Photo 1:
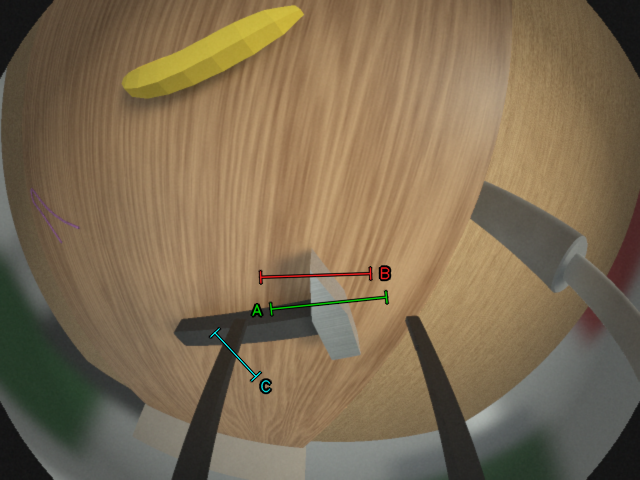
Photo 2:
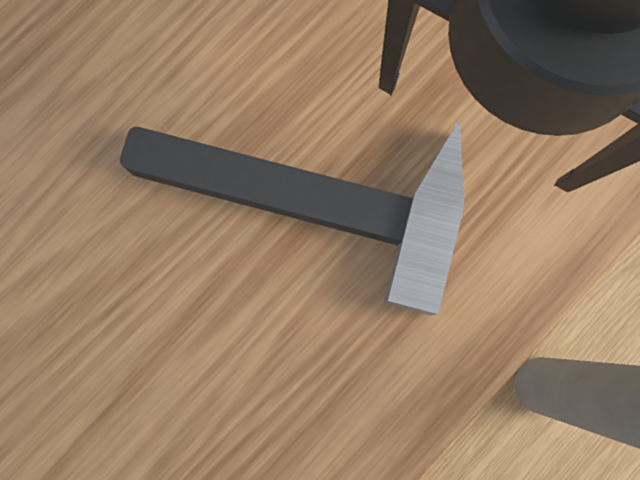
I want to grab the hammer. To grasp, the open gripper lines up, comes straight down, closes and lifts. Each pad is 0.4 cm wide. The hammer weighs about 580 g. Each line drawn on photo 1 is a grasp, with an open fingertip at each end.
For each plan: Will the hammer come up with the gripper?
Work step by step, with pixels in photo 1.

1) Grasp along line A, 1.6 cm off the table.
Open fingertips: [271, 309] and [386, 297]
Way in: clear.
The fingers overlap it by 1.2 cm from their tips.
Width at the pads: 2.7 cm
Once gripped, the pads press on it about 10° from head-on.
Weight: about 580 g
Center of mass: [324, 320], 2.1 cm horizontally from the middle of where it's gripped
The pads can hold that.
Answer: Yes.
